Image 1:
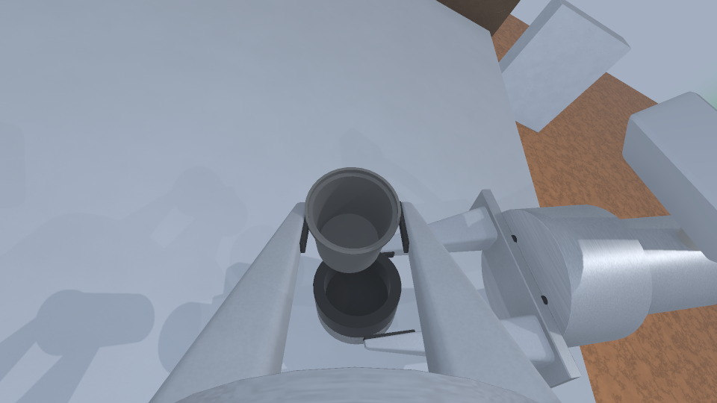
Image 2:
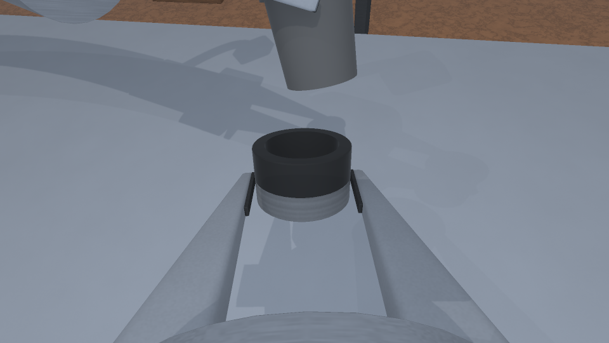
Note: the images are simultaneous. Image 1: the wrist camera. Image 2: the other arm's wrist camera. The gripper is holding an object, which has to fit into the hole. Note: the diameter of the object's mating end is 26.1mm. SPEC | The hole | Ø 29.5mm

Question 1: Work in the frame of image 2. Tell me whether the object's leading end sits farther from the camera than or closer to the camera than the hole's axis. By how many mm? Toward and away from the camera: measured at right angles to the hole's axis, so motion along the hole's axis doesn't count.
Farther, 3 mm
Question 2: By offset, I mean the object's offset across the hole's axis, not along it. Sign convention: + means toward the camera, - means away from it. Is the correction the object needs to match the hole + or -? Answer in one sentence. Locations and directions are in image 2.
The correction is +.
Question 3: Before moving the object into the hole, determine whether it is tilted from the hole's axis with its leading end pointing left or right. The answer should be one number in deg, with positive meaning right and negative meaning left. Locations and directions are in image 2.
10
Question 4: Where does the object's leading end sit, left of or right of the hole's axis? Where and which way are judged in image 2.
Right
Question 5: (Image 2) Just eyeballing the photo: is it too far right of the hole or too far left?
It's too far right.
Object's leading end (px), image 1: (348, 241)
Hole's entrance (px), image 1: (357, 283)
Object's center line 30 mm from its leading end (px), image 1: (353, 209)
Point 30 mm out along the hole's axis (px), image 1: (359, 250)
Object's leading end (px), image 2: (321, 80)
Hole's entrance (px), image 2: (301, 143)
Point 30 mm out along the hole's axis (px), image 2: (299, 63)
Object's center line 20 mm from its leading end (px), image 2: (311, 20)
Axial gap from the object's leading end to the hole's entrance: 24 mm
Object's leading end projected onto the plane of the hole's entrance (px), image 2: (321, 140)
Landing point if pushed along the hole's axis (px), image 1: (348, 268)
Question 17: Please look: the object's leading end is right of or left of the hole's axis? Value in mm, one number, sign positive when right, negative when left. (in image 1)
-4
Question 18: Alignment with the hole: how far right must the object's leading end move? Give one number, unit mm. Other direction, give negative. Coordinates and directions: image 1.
4
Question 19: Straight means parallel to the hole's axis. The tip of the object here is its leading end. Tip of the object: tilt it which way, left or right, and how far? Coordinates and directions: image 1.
3° to the right
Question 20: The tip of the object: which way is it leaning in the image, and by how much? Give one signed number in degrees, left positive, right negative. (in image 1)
3°
